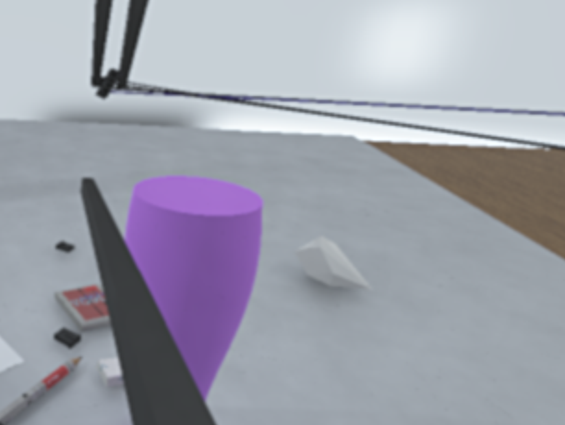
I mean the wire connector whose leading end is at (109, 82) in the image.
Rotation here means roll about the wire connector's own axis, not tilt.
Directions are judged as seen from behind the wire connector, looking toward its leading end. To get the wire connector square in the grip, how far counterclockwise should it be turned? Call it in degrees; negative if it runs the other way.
-21

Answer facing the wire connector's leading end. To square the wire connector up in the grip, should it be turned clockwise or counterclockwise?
counterclockwise

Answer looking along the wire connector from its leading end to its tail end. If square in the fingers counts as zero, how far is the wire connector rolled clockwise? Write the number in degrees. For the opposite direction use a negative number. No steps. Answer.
21
